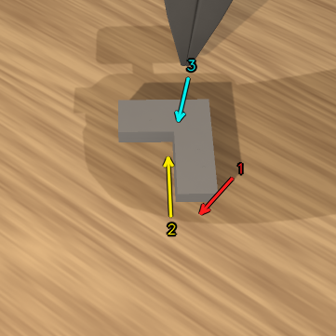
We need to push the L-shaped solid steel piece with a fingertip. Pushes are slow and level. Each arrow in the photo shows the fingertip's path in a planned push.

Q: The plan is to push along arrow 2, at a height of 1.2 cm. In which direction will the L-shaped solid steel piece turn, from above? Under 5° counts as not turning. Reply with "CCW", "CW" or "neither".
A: neither
